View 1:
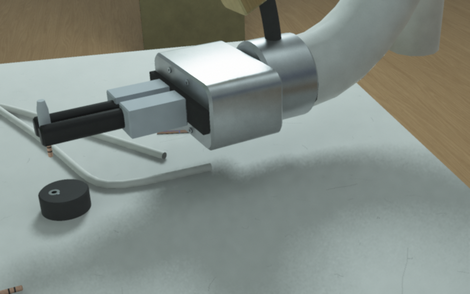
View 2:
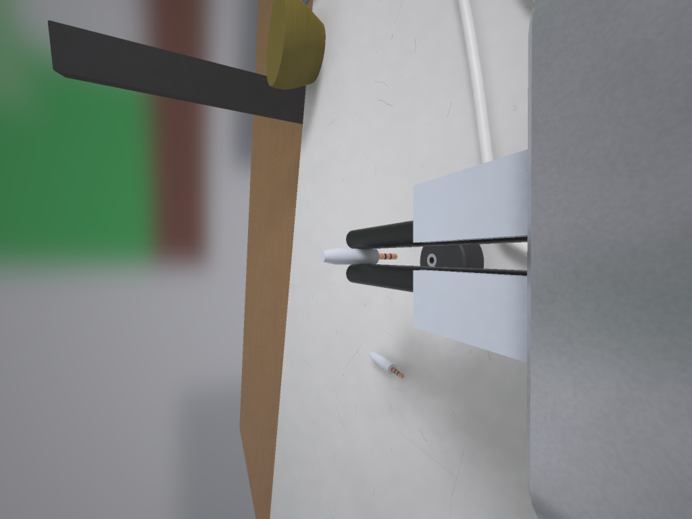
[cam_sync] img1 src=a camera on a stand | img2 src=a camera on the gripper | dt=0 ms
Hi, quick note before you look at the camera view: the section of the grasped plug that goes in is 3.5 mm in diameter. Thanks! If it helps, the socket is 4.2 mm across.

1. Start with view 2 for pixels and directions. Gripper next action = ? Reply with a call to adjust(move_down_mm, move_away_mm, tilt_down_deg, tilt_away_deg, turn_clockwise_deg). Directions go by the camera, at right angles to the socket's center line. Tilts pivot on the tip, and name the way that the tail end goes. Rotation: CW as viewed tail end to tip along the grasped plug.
adjust(2.4, 2.6, 0, 0, 0)
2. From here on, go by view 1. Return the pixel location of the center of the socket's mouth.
[54, 192]
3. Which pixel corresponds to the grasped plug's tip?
[50, 156]
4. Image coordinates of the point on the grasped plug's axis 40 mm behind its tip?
[41, 106]
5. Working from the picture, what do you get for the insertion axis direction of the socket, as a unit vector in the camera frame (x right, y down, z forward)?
[0.03, 0.90, 0.44]
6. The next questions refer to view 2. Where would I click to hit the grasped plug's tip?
[396, 256]
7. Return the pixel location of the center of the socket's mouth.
[431, 260]
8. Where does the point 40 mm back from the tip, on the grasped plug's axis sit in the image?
[331, 256]
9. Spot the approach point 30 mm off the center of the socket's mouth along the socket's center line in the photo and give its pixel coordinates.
[391, 260]
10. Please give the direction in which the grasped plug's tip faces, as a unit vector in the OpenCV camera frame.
[0.89, -0.01, 0.45]
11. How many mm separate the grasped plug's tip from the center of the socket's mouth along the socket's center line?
28.4 mm
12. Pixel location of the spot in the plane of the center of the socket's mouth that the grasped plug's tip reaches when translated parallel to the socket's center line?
[434, 256]
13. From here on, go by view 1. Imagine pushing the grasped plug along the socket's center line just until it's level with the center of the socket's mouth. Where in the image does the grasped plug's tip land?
[56, 189]
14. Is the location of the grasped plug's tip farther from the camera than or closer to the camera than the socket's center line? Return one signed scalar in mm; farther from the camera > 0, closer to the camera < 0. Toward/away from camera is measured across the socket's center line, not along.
2.8
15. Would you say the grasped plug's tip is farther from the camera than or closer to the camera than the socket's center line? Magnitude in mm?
Farther, 2.8 mm
